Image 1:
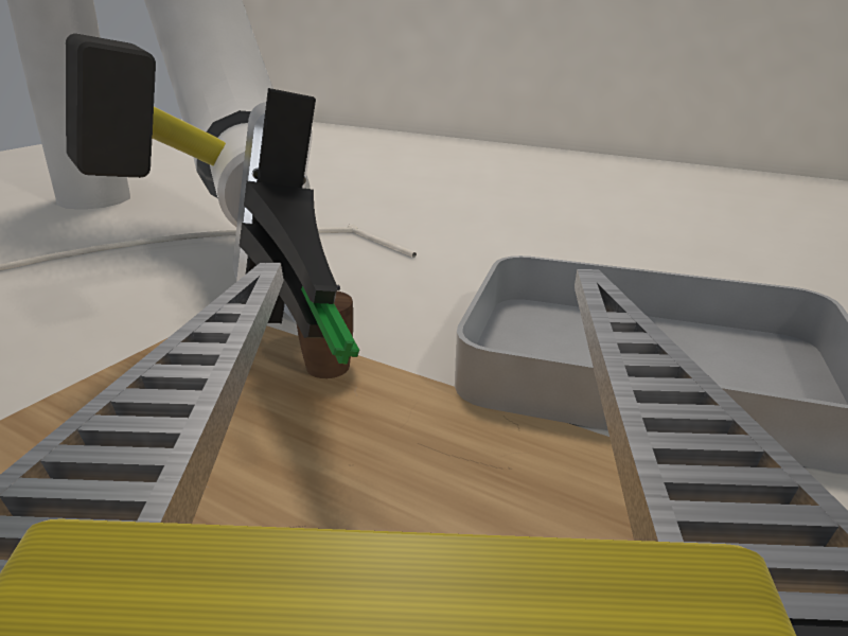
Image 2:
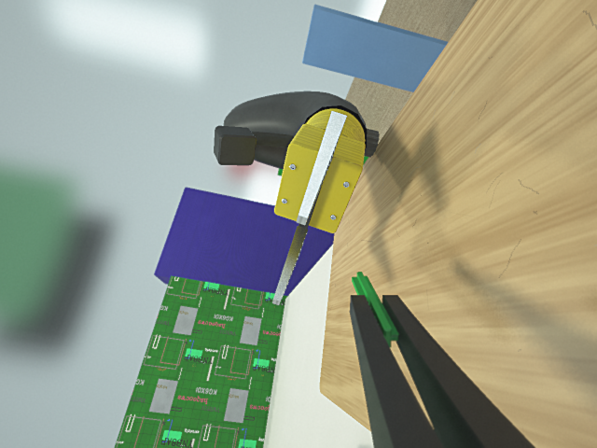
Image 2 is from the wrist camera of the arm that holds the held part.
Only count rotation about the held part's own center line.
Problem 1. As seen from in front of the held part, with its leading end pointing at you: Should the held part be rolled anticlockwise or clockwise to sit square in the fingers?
anticlockwise

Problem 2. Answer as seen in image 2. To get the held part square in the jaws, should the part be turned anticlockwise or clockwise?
clockwise

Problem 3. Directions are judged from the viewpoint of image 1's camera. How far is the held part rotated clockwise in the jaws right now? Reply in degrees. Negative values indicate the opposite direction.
5

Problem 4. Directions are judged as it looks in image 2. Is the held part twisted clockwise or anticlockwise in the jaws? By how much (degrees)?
5 degrees anticlockwise
